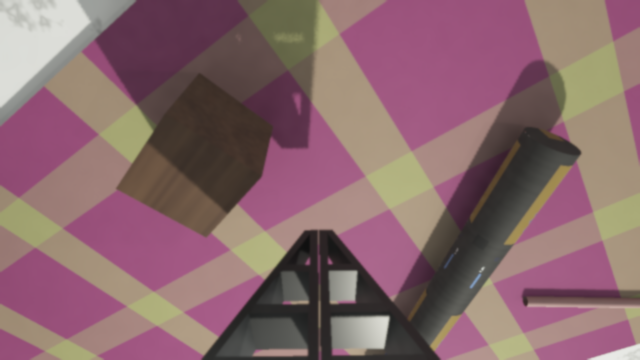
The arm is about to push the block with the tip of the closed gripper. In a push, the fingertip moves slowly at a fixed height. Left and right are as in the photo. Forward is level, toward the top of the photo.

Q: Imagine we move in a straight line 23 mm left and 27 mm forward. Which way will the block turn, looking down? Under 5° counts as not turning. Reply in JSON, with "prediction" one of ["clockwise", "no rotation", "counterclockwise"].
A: {"prediction": "counterclockwise"}
